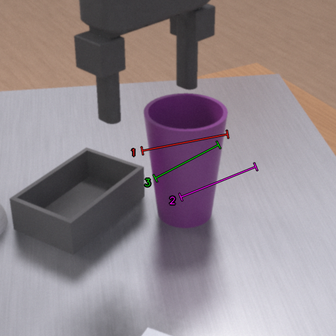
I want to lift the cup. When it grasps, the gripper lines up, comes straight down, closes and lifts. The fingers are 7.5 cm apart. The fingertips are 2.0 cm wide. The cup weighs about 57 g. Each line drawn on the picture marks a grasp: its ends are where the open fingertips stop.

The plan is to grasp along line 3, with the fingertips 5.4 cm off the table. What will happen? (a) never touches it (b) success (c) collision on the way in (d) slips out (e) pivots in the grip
b
